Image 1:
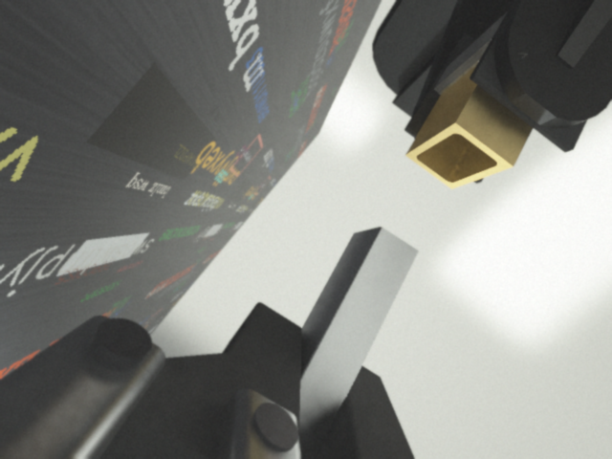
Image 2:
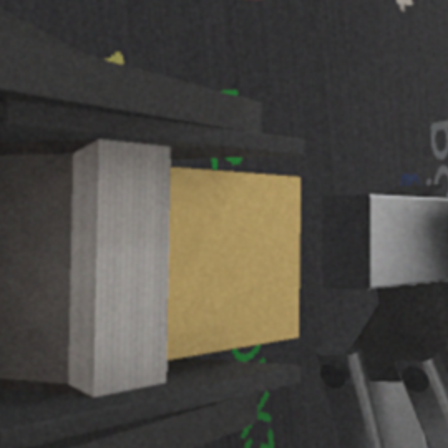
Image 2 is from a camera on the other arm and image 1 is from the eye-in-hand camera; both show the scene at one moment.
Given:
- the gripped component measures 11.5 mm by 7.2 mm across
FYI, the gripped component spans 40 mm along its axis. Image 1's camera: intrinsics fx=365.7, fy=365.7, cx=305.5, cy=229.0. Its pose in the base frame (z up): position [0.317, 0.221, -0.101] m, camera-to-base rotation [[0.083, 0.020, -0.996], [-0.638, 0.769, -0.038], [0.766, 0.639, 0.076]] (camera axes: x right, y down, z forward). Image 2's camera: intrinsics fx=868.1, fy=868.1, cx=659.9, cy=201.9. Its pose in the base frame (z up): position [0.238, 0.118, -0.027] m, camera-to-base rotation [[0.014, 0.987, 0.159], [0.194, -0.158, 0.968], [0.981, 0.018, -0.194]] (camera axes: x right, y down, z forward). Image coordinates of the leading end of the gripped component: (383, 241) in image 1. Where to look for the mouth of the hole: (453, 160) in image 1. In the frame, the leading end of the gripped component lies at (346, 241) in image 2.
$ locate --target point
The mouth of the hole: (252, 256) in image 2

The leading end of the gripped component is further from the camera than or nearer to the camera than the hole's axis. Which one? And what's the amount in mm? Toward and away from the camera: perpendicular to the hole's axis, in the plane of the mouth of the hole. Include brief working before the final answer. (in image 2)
Image 2: tip at (346, 241), hole at (252, 256)
Image 1: tip at (383, 241), hole at (453, 160)
Let g be the gap along the axis, d the offset away from image 2's camera, and s the offset downward in image 2
s ≈ -1.2 mm
In image 2 it looks 10.4 mm out along the axis: 0.68 g - 0.73 d - 0.01 s = 10.4
In image 1 it looks -3.4 mm across the axis (right is positive): -0.91 d + 0.41 s = -3.4
Solving: g = 18.7 mm, d = 3.2 mm
Answer: 3.2 mm further
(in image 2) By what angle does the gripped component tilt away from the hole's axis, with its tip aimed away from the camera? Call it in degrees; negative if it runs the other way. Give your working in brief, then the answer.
Tip at (346, 241)
20 mm back along its center line: (440, 239)
If it were straight, that would be at (436, 239)
The difference has a component of 4.4 px nearer to the camera
At about 6.09 px/mm, that's 4.4 / 6.09 = 0.7 mm
Its tail end leans asin(0.7 / 20) = 2° that way, so its tip points further from the camera
Answer: 2
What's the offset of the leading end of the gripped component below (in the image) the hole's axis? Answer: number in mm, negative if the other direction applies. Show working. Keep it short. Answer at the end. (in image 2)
Tip at (346, 241), hole at (252, 256)
Gap along the axis ≈ 18.7 mm
Pushed straight in, it lands at (227, 244)
Its miss has a component of 12.2 px toward the top of the picture
Scale that way ≈ 9.91 px/mm
Offset = 12.2 / 9.91 = 1.2 mm
Answer: -1.2
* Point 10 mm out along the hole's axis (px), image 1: (427, 207)
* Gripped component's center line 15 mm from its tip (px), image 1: (340, 324)
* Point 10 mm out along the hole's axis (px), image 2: (319, 253)
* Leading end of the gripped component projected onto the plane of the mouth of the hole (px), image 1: (435, 151)
